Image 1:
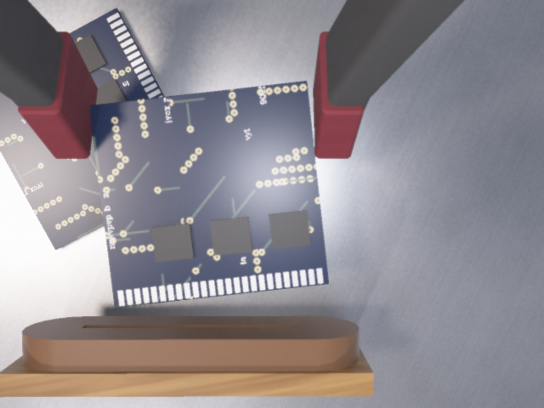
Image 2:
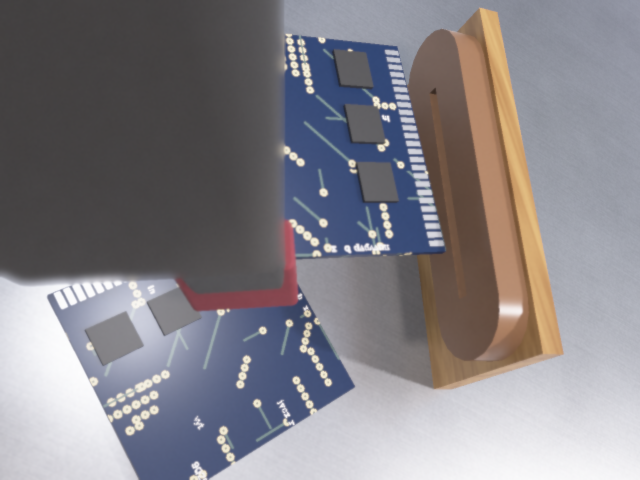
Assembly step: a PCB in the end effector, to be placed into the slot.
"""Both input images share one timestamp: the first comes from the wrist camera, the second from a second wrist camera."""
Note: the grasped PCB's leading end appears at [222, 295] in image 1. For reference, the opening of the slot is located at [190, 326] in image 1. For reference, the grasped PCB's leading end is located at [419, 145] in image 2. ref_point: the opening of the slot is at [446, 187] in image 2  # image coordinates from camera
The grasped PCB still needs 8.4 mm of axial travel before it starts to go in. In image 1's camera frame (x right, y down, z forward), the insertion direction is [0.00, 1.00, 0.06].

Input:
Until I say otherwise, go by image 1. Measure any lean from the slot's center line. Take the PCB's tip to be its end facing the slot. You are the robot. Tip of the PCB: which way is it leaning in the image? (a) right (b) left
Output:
a

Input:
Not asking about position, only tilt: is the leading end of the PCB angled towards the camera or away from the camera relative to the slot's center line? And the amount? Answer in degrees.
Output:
1° towards

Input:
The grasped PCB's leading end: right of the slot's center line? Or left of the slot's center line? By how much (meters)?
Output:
0.008 m right

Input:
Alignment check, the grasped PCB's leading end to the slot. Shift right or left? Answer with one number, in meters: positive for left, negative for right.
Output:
0.008

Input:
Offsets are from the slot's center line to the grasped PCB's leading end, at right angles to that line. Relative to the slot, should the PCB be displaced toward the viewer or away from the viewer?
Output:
Away from the viewer

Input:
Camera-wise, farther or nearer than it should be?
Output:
Nearer

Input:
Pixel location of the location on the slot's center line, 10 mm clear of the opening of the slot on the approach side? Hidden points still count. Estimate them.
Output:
[190, 286]

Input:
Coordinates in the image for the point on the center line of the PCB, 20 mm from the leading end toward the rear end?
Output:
[212, 213]

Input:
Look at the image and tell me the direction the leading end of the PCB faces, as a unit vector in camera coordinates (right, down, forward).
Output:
[0.11, 0.99, 0.05]

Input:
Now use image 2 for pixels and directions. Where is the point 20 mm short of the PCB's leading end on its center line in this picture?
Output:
[341, 142]

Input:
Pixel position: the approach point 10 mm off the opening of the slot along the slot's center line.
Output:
[409, 182]

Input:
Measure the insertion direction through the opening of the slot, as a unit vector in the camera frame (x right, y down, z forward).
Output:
[0.91, 0.08, 0.40]

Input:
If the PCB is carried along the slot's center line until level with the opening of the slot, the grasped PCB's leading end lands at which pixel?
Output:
[450, 150]

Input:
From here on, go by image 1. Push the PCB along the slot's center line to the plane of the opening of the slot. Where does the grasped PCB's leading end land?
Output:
[222, 329]
